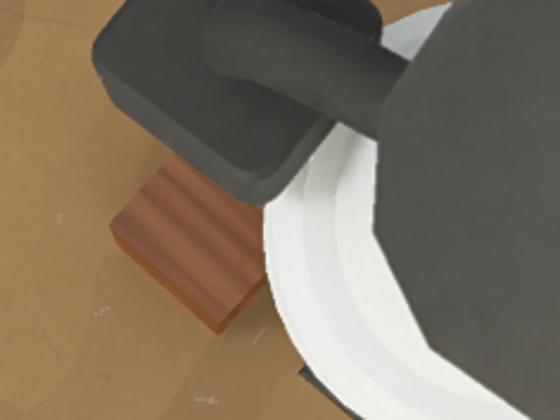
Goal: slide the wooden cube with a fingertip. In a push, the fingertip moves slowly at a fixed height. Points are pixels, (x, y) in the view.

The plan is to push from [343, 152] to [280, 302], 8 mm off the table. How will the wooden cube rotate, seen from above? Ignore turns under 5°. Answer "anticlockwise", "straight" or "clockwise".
clockwise
